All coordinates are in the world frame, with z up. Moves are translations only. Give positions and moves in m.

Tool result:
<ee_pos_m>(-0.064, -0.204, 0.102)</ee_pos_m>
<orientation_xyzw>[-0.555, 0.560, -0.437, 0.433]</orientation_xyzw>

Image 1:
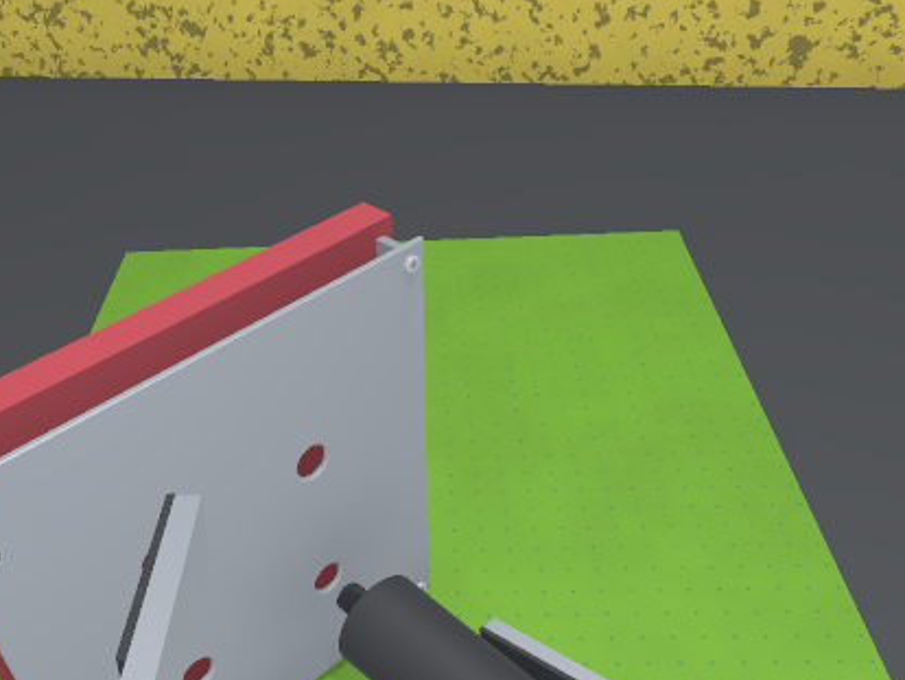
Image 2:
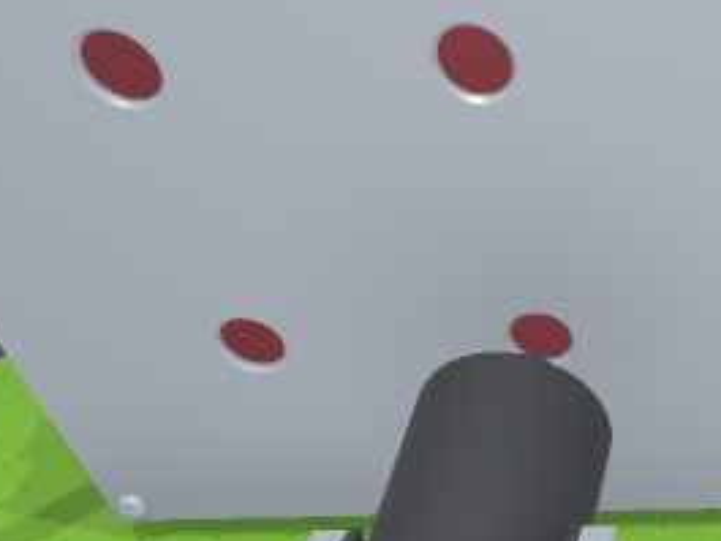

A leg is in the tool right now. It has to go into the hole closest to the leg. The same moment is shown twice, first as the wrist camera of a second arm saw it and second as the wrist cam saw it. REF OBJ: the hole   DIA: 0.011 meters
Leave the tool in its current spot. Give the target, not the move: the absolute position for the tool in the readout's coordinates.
(-0.064, -0.204, 0.102)
